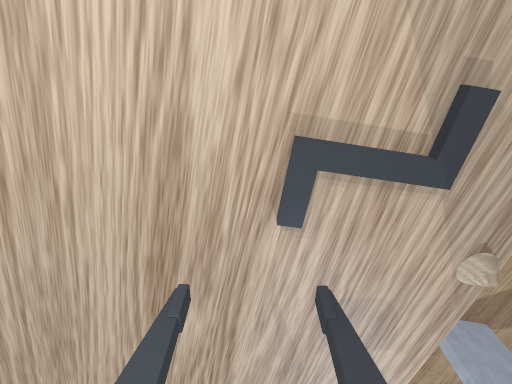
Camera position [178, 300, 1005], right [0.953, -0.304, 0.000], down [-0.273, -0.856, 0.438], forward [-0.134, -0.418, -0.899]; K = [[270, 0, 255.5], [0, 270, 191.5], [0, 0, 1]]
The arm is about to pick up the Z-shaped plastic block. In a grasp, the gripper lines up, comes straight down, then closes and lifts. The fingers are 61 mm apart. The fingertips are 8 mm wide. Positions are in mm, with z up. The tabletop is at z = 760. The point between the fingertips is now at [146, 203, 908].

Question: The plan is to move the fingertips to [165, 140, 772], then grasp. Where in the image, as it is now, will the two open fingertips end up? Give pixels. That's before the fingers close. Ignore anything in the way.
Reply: [260, 229] and [320, 229]

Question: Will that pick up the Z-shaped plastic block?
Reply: No
